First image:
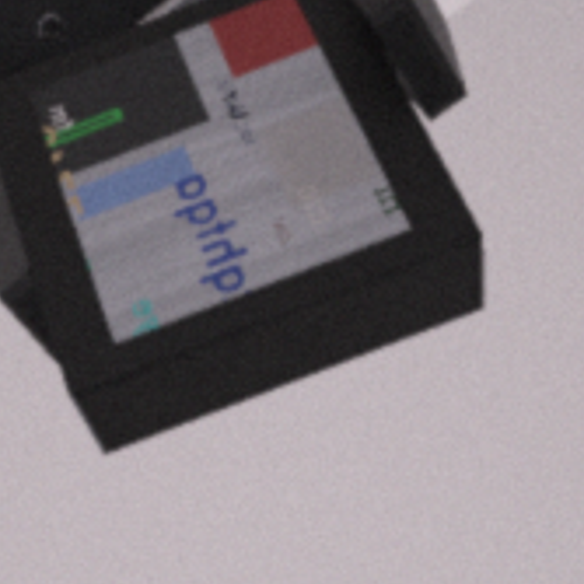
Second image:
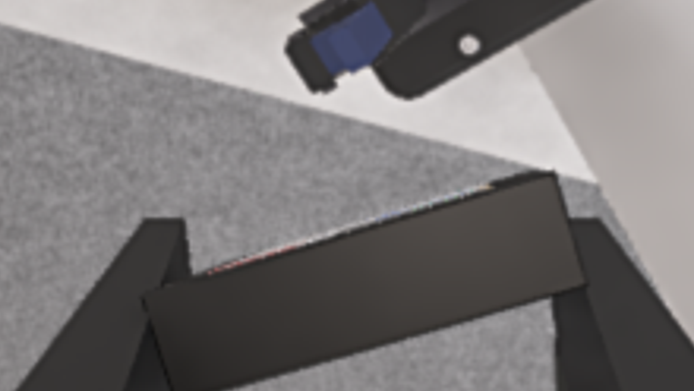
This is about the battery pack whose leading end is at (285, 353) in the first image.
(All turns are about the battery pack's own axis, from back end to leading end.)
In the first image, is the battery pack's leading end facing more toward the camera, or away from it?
toward
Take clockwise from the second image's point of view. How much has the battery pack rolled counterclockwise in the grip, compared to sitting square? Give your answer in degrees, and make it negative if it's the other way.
16.9
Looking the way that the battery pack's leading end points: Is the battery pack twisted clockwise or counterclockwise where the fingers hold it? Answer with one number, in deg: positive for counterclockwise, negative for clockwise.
16.9
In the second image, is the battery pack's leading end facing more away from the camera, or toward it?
away
